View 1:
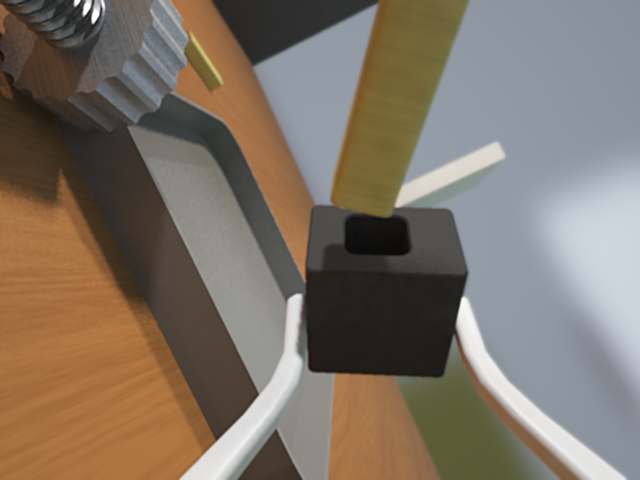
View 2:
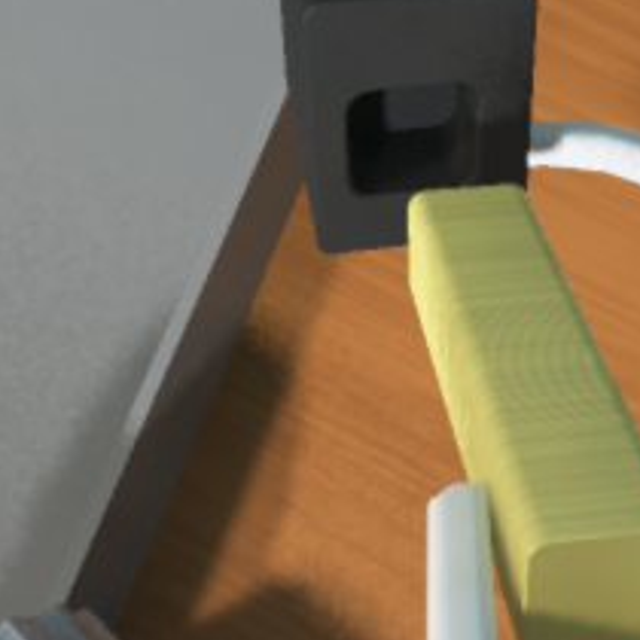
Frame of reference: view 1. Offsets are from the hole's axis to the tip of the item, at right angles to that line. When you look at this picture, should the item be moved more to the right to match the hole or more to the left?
right

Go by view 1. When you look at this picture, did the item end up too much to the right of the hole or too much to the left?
left

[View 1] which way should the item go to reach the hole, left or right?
right

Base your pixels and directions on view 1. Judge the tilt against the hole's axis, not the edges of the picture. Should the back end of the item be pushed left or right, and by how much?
Left, 12°

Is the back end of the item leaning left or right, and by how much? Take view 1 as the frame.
Right, 12°

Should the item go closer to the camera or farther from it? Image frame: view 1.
Farther

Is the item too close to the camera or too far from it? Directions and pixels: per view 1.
Too close

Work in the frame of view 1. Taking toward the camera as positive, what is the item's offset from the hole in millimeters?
4 mm
